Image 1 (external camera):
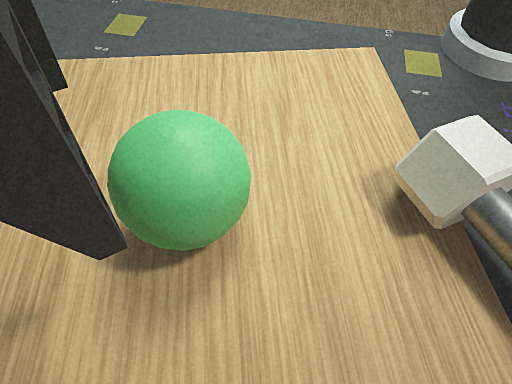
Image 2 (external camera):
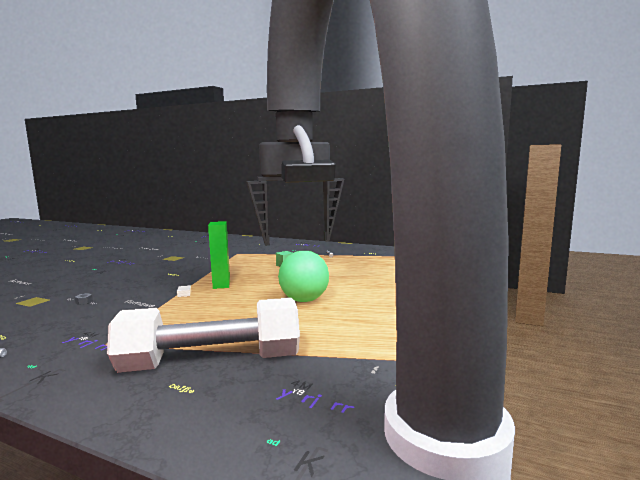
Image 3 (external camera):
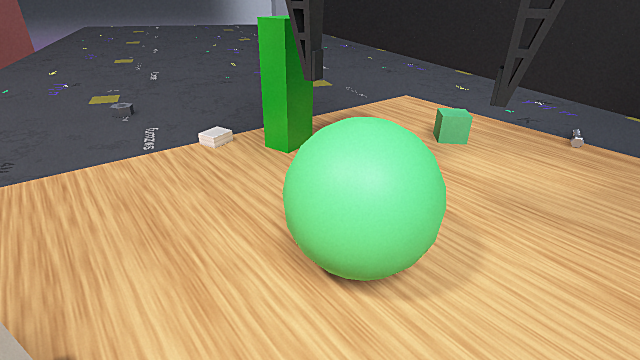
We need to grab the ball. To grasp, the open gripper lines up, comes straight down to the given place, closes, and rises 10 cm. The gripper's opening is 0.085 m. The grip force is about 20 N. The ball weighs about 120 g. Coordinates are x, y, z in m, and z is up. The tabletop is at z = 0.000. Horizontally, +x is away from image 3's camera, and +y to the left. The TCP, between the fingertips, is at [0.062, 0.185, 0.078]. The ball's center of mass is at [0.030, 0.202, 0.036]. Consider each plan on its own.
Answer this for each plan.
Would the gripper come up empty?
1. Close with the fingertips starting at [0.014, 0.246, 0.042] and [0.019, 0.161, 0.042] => No
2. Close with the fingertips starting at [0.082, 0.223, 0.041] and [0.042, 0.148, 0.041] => Yes
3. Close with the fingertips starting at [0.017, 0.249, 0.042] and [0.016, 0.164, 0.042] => No
